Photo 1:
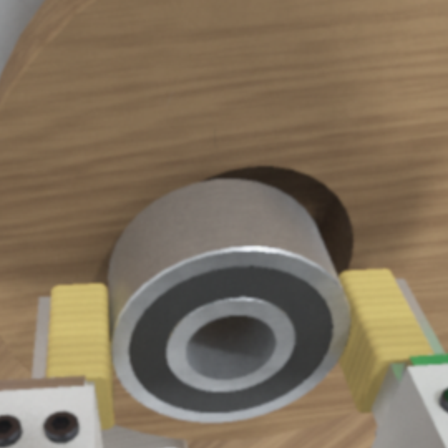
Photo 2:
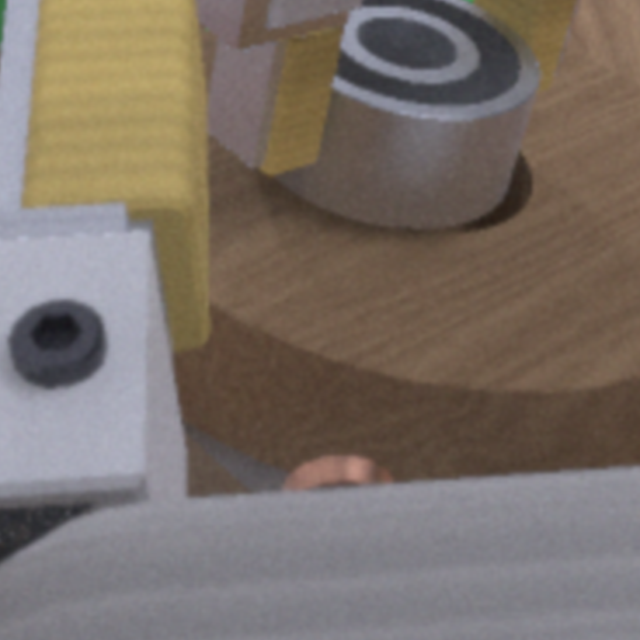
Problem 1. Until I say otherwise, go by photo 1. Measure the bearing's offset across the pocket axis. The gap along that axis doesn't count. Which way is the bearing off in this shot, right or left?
It's off to the left.
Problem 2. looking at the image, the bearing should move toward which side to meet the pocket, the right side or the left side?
the right side
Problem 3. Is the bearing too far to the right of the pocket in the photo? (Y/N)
N
